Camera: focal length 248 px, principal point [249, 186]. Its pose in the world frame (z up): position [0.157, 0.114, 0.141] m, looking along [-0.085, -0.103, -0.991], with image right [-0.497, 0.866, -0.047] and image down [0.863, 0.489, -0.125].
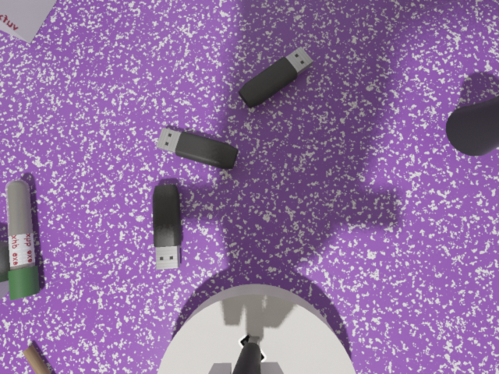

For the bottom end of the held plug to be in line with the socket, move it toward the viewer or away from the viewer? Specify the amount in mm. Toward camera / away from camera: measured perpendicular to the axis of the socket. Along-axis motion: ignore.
0.1 mm away
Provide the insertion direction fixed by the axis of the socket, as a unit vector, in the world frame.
[0.00, 0.00, -1.00]
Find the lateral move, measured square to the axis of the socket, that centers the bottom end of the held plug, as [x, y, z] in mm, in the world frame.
[0.6, -1.0, 0.0]
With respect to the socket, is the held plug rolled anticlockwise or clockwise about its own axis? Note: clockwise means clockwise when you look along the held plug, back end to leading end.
Clockwise
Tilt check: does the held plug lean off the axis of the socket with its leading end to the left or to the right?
Right
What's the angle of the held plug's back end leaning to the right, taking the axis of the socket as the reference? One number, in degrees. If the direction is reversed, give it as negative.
-5
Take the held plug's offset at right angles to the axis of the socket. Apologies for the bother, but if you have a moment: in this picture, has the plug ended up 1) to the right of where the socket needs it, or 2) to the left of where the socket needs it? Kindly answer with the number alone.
1
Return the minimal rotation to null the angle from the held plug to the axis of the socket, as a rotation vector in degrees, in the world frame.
[-7, 3, 0]
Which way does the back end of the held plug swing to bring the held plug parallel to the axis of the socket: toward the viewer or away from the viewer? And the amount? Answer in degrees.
6° away
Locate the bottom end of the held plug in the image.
[254, 350]
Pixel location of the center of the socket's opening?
[252, 349]
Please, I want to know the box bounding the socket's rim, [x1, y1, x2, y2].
[239, 334, 265, 365]
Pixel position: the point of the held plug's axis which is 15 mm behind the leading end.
[250, 365]
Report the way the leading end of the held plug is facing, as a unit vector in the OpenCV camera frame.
[0.13, 0.24, 0.96]
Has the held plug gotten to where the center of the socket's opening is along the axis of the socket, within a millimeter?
Yes
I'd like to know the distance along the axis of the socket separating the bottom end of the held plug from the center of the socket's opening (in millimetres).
1.0
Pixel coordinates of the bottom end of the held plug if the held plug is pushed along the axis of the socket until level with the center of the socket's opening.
[254, 349]
